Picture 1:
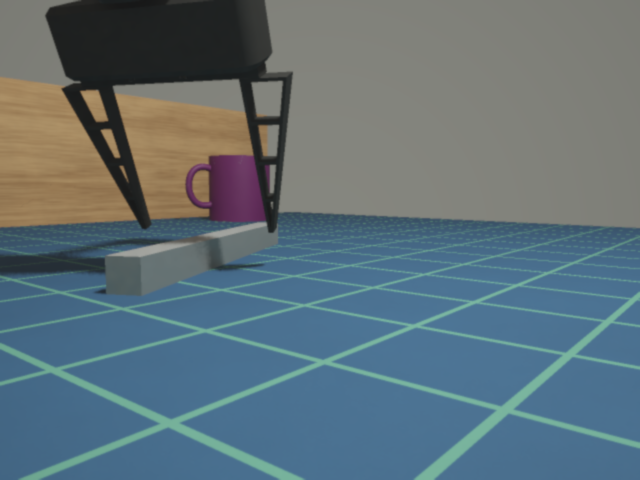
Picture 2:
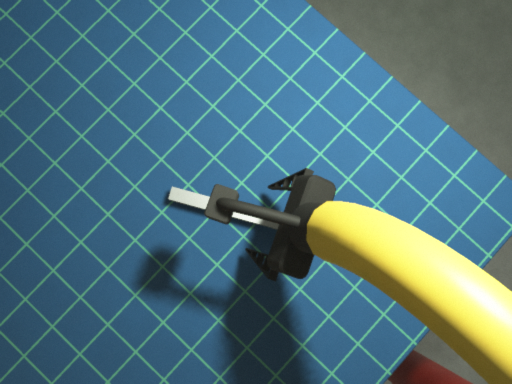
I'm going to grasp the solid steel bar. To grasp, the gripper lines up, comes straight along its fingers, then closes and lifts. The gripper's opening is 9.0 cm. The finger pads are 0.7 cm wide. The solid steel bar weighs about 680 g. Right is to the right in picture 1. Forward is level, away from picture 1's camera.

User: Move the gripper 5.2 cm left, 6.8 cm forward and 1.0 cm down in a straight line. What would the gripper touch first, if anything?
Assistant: The solid steel bar
